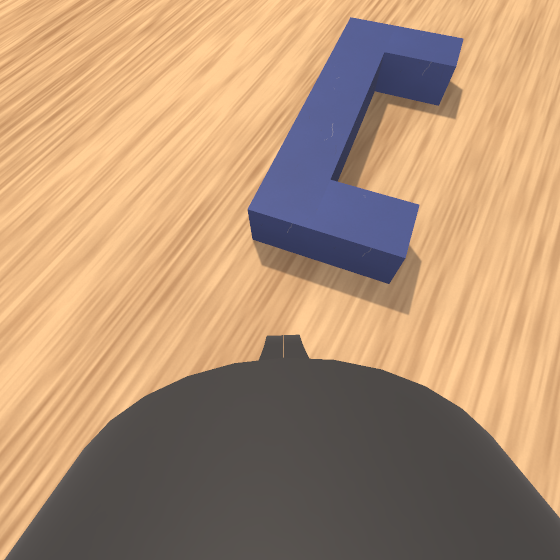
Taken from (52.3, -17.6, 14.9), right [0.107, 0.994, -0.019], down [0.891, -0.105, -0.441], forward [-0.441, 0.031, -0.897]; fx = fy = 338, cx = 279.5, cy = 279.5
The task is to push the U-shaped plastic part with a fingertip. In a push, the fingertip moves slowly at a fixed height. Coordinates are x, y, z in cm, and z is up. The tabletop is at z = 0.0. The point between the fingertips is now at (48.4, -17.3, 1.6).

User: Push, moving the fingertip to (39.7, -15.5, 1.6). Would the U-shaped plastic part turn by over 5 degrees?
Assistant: Yes
